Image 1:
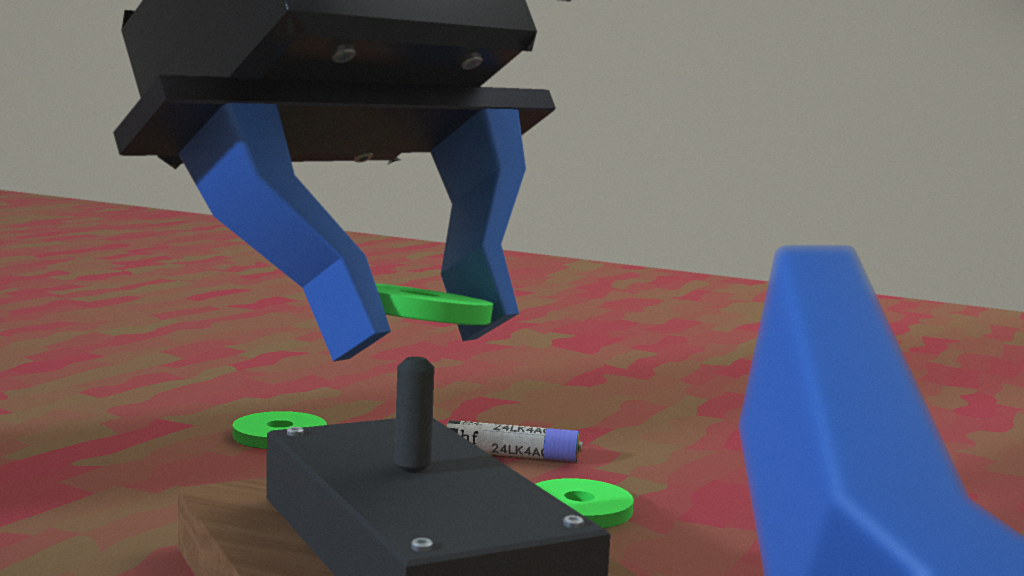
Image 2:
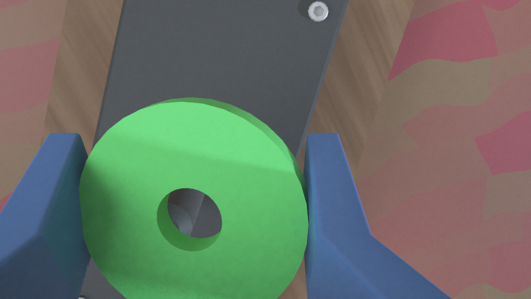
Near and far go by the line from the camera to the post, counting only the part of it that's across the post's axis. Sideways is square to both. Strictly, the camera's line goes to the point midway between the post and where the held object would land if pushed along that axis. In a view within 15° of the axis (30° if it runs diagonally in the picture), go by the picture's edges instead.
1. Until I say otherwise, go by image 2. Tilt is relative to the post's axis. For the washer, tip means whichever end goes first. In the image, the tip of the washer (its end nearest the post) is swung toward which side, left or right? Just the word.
right
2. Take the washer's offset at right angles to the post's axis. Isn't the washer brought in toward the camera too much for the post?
Yes
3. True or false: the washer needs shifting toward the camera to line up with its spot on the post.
False
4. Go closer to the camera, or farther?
Farther.
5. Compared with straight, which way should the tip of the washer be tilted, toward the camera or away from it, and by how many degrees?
Away from the camera, 4°
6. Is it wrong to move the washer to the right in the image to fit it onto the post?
Yes
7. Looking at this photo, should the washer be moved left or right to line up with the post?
It should be moved left.
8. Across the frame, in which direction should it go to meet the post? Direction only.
left
